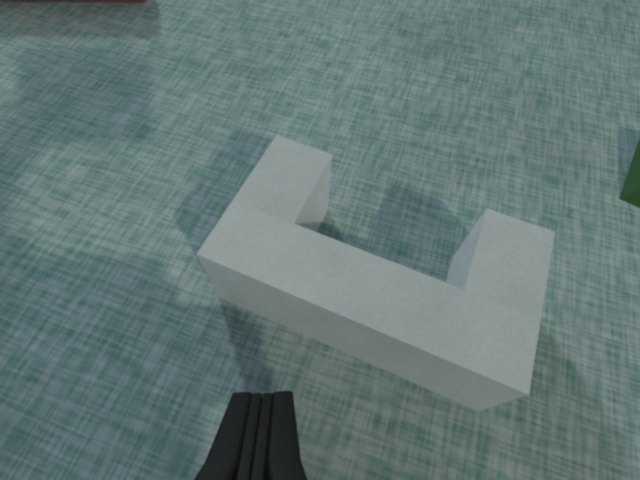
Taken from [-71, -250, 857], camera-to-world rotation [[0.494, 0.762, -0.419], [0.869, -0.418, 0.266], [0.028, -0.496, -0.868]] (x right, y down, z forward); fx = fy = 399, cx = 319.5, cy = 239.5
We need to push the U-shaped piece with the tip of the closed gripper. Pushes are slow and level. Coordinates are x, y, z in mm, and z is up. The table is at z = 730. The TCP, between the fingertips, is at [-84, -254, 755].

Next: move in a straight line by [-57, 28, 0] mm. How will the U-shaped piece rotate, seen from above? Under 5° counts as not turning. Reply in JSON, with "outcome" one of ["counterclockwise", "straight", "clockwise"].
{"outcome": "clockwise"}

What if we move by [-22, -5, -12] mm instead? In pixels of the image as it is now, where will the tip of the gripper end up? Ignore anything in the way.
[217, 363]
